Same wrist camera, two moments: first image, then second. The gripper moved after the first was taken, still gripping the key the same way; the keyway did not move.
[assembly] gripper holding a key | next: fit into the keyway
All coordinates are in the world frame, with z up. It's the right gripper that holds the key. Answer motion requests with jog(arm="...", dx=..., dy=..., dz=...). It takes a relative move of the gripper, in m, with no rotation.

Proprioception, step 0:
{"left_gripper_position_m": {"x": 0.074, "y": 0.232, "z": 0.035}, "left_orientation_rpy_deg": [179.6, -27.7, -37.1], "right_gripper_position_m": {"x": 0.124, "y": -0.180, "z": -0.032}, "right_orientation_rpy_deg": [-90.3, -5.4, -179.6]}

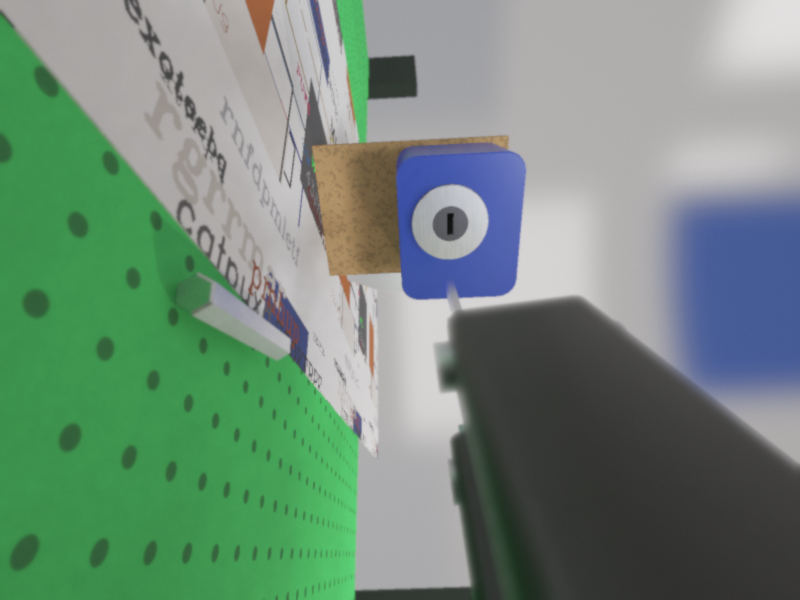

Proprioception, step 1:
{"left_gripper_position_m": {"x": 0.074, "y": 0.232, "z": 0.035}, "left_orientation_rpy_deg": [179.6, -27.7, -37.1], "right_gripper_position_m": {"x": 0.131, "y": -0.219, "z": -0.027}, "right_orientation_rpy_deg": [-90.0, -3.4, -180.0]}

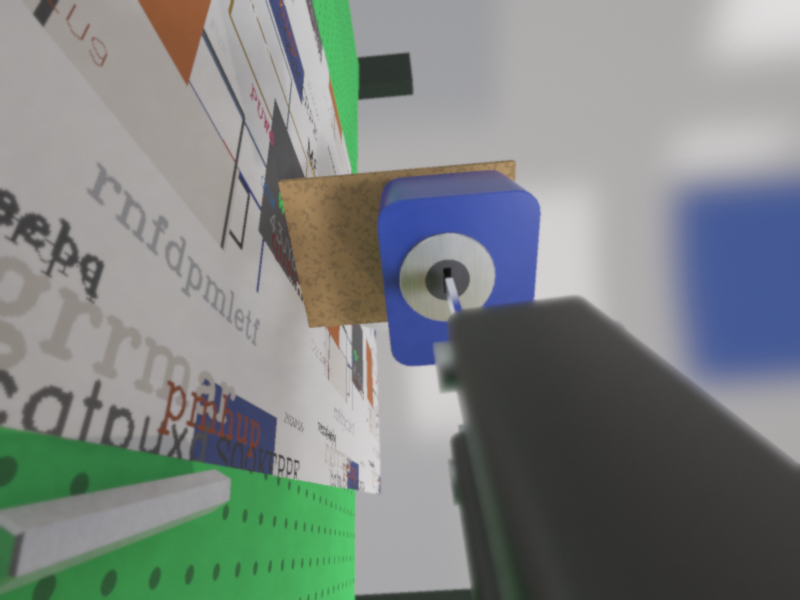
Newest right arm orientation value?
[-90.0, -3.4, -180.0]

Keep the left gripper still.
jog(arm="left", dx=0.000, dy=0.000, dz=0.000)
